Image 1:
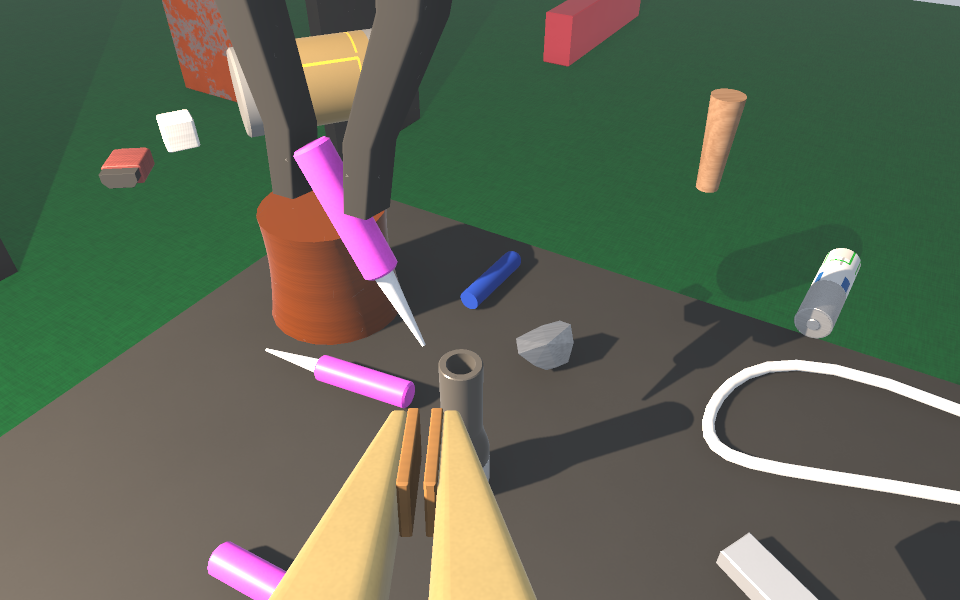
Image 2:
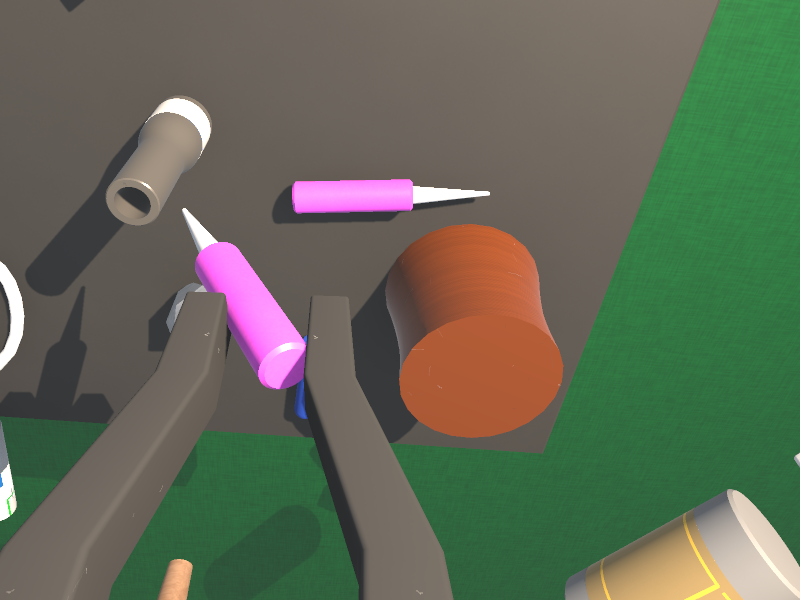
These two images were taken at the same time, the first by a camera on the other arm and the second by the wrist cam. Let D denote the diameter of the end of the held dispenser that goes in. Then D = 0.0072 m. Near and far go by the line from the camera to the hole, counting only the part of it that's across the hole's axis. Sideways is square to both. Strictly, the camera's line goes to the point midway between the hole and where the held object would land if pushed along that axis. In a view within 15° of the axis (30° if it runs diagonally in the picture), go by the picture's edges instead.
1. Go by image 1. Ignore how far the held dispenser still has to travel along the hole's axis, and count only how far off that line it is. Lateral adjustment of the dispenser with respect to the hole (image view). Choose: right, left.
Right
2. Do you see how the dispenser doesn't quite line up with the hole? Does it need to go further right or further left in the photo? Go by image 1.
It needs to go further right.
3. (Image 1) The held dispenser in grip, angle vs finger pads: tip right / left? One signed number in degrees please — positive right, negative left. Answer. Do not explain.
28
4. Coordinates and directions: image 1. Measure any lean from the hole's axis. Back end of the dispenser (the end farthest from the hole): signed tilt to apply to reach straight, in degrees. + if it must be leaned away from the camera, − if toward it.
-16°
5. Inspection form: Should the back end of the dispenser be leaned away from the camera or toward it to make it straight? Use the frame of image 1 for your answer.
The back end should be leaned 16° toward the camera.
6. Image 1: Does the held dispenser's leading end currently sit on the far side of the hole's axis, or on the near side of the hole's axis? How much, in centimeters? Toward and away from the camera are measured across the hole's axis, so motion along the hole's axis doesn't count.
0.86 cm to the far side
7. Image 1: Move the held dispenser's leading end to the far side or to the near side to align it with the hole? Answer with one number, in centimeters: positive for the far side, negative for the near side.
-0.86
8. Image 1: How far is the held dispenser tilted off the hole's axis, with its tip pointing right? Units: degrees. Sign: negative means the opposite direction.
24
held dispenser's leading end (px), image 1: (423, 345)
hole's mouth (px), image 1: (460, 363)
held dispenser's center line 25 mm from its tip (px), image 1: (390, 286)
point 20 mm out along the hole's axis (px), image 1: (459, 320)
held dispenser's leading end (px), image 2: (184, 210)
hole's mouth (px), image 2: (132, 203)
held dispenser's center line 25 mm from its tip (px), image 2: (210, 250)
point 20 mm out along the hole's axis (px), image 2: (111, 236)
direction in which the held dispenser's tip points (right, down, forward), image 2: [-0.50, -0.53, 0.68]
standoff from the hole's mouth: 0.18 cm
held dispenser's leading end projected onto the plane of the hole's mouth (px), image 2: (185, 207)
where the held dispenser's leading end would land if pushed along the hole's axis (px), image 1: (423, 348)
